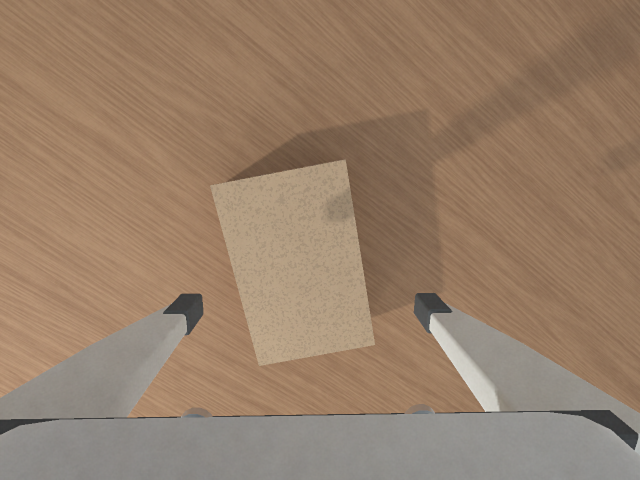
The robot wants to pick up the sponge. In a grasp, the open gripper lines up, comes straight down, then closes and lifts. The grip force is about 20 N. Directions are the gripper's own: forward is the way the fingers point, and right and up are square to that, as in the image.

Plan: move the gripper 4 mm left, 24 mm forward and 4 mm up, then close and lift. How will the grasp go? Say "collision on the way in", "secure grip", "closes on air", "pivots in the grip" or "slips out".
closes on air

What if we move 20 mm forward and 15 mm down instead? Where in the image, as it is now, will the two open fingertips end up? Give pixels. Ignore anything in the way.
(220, 314) and (397, 313)

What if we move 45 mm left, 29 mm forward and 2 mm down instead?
(125, 280) and (298, 279)
